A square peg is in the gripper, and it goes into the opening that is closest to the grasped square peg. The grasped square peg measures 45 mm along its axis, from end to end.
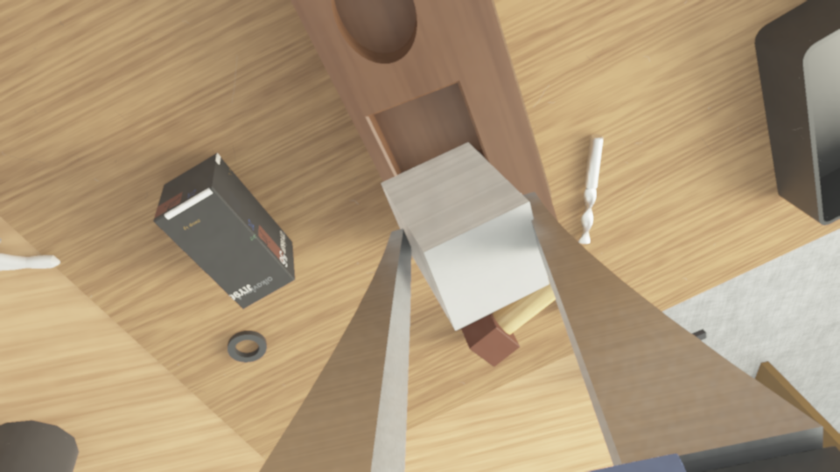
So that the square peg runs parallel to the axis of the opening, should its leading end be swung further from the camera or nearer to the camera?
nearer

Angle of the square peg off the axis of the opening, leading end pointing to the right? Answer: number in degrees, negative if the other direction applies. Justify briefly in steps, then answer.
Leading end at [438, 200]
30 mm back along its center line: [470, 243]
If it were straight, that would be at [445, 252]
The difference has a component of 26.6 px to the right
At about 3.1 px/mm, that's 26.6 / 3.1 = 8.6 mm
Its tail end leans asin(8.6 / 30) = 17° that way, so its leading end points to the left
So: -17

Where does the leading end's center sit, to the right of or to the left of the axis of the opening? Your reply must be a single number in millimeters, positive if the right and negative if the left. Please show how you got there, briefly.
Leading end at [438, 200], opening at [429, 140]
Gap along the axis ≈ 41.6 mm
Pushed straight in, it lands at [431, 144]
Its miss has a component of 1.6 px to the right
Scale that way ≈ 2.38 px/mm
Offset = 1.6 / 2.38 = 0.7 mm
So: +0.7

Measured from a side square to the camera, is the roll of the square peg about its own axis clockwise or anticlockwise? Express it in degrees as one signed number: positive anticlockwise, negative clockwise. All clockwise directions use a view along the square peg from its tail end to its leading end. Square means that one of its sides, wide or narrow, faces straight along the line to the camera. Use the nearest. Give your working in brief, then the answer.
Across its leading end, its midline runs from [396, 220] to [479, 181]
Square to the camera, that would run from [401, 228] to [475, 172]
So it's rolled about 14° clockwise
So: -14

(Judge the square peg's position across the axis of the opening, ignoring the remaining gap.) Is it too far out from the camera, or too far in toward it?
Too far out from the camera, 2.3 mm.

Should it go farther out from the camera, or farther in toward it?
Farther in toward the camera, 2.3 mm.

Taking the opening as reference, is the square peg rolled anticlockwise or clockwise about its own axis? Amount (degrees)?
4 degrees clockwise

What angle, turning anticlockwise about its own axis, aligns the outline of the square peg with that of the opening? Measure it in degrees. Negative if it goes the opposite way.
+4

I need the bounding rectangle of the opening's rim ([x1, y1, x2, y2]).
[368, 83, 486, 190]

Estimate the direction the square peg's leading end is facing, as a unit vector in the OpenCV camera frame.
[-0.32, -0.50, 0.80]

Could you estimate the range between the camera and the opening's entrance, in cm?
24.7 cm
